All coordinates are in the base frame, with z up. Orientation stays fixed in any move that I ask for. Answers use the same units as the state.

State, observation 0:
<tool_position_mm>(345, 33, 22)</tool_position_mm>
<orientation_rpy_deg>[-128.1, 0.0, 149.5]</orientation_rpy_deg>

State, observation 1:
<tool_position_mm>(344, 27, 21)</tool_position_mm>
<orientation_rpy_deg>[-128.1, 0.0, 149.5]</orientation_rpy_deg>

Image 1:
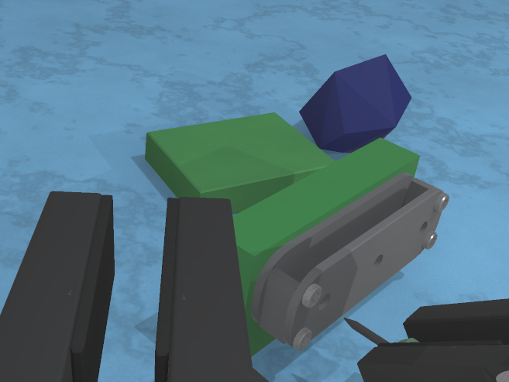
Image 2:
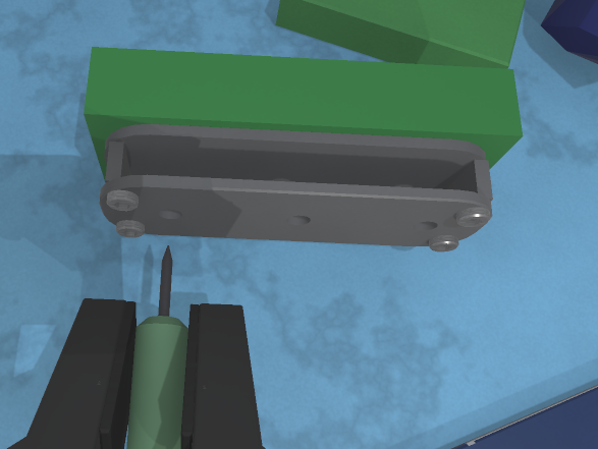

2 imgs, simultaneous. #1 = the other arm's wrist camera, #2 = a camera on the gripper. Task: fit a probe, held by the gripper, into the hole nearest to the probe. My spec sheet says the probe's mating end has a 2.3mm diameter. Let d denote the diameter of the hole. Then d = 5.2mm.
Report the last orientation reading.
[-128.1, 0.0, 149.5]
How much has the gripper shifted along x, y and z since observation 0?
(-1, -6, -1)
